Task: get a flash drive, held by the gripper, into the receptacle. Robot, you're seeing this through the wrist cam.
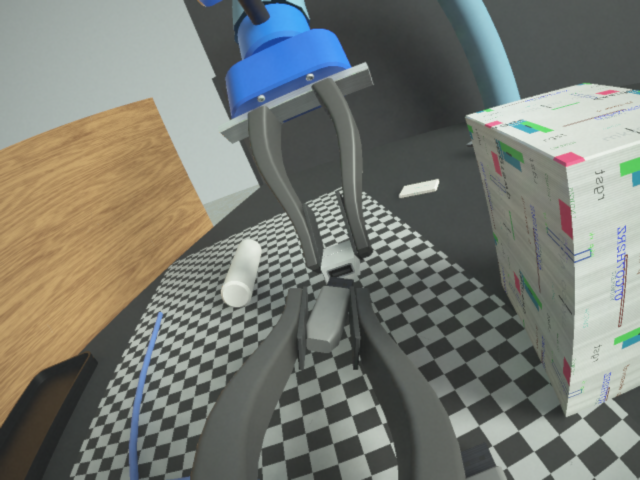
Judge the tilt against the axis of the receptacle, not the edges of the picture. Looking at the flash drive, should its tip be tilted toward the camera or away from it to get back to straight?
away
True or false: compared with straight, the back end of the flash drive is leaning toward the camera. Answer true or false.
false
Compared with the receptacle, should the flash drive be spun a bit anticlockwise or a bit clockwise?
anticlockwise
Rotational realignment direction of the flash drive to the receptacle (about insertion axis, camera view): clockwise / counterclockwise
counterclockwise
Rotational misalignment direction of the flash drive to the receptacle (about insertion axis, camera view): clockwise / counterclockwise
clockwise
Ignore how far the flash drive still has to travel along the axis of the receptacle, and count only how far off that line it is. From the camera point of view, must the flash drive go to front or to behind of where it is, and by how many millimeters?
To front, 2 mm
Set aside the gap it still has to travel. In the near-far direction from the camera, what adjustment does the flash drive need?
Move it nearer the camera.
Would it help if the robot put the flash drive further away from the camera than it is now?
No
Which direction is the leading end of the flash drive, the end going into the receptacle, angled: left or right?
right
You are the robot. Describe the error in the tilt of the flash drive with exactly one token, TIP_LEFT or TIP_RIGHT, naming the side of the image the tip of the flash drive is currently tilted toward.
TIP_RIGHT
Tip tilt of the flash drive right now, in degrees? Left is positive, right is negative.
-10°
